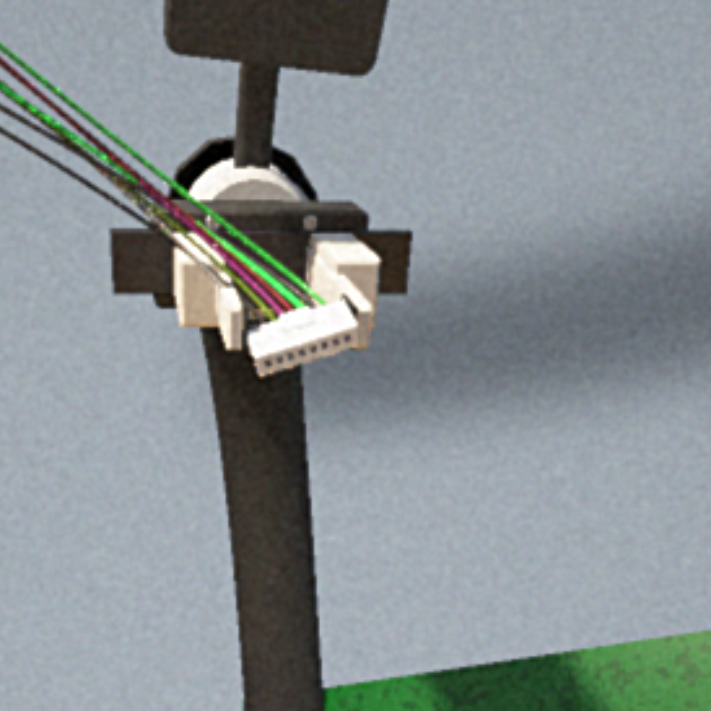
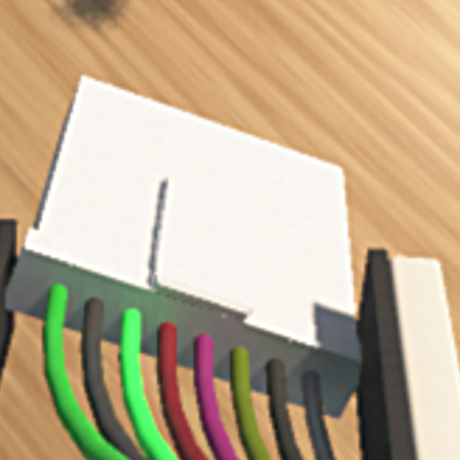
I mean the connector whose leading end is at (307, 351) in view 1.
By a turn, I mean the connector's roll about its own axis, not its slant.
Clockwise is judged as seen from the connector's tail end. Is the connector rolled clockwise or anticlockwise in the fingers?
clockwise
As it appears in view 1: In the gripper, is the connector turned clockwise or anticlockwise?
anticlockwise
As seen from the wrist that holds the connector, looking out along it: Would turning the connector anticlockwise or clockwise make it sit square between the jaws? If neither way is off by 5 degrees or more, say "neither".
anticlockwise
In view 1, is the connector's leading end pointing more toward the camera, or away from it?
toward
